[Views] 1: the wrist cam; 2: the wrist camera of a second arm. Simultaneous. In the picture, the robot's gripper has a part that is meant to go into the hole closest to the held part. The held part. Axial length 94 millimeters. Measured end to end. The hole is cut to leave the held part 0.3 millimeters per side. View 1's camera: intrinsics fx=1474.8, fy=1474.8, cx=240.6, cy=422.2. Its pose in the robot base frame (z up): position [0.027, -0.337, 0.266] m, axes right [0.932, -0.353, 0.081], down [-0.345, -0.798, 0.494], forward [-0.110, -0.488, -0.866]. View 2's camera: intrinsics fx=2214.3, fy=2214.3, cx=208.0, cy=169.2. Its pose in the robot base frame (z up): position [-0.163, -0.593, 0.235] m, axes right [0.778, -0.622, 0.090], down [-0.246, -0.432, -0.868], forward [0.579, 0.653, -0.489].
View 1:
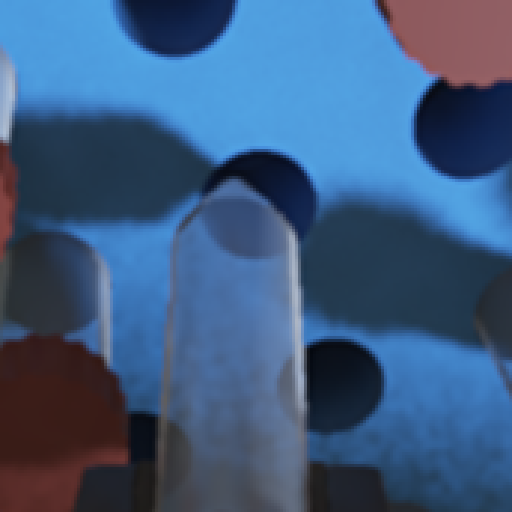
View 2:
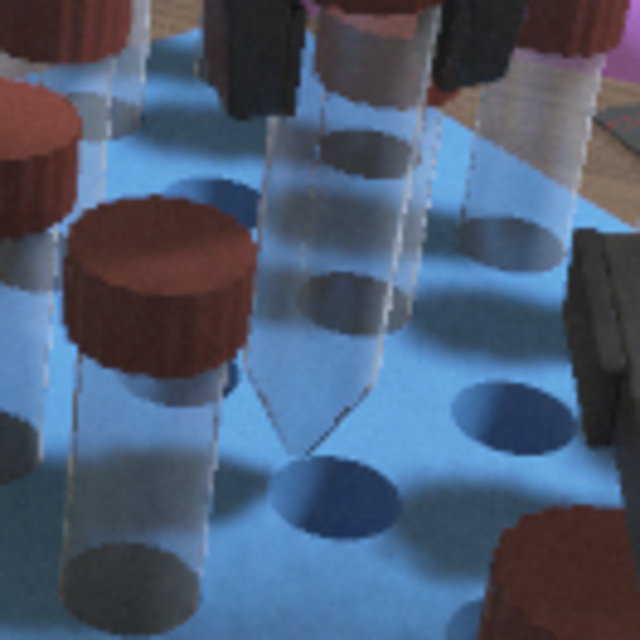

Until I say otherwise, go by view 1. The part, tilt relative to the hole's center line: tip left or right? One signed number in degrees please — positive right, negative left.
6.7
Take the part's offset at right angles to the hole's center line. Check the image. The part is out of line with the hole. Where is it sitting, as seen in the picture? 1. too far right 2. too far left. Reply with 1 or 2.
2
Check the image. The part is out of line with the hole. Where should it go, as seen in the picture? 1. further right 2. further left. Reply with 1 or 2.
1
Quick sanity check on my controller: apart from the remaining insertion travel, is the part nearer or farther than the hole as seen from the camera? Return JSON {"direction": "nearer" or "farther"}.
{"direction": "nearer"}
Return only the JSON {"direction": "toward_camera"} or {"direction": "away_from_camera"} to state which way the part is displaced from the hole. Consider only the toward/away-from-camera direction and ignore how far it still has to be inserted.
{"direction": "toward_camera"}
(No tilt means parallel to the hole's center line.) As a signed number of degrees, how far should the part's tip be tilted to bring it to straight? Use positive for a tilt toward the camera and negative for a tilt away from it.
-9.5°
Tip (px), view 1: (234, 191)
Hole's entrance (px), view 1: (258, 205)
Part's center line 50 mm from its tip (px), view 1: (232, 400)
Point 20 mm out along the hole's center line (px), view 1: (270, 255)
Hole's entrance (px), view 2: (334, 497)
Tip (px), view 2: (298, 444)
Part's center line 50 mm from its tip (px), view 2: (338, 171)
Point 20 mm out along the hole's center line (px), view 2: (352, 377)
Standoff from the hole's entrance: 6.1 mm
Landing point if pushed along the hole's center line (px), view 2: (293, 480)
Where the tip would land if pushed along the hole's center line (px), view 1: (231, 177)
